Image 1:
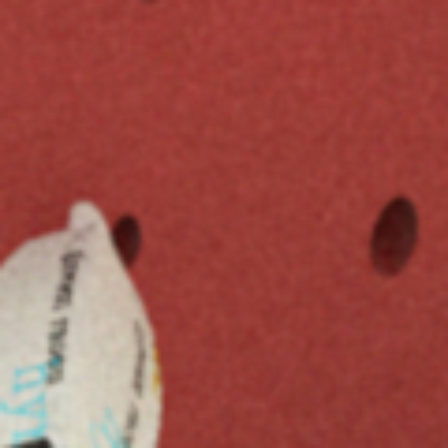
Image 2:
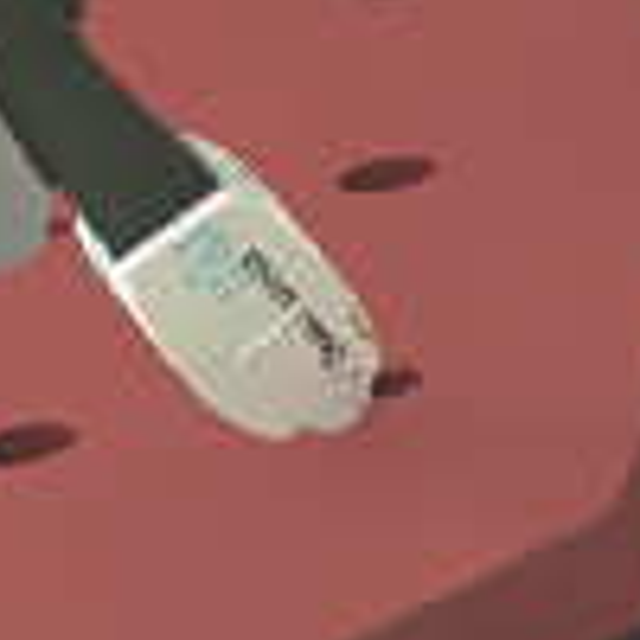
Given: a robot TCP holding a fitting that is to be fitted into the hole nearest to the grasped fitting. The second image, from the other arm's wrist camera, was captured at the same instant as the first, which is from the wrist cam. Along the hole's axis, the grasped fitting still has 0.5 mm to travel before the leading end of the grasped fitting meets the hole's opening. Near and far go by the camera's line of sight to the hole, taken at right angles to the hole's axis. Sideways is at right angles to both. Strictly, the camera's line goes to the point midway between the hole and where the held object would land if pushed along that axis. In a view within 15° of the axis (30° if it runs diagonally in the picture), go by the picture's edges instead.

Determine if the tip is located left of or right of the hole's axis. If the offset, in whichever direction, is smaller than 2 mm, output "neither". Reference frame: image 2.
left
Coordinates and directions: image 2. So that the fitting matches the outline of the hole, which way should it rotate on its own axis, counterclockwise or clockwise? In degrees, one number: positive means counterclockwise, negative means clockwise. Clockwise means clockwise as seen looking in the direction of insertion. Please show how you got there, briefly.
Across its tip, its midline runs from [325, 429] to [365, 400]
Matched to the hole, that would run from [321, 419] to [369, 410]
So it's rolled about 29° counterclockwise
Final answer: -29
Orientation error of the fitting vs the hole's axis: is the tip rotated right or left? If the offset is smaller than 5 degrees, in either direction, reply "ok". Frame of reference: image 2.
right
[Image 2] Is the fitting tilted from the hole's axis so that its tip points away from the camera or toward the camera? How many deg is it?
away, 18 degrees
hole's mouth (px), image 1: [124, 243]
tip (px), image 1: [93, 220]
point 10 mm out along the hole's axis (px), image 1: [163, 321]
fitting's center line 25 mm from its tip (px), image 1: [60, 410]
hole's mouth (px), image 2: [385, 383]
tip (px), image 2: [345, 415]
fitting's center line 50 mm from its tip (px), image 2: [31, 68]
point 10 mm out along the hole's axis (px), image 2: [340, 282]
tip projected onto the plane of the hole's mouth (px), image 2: [348, 420]
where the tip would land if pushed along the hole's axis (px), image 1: [91, 217]
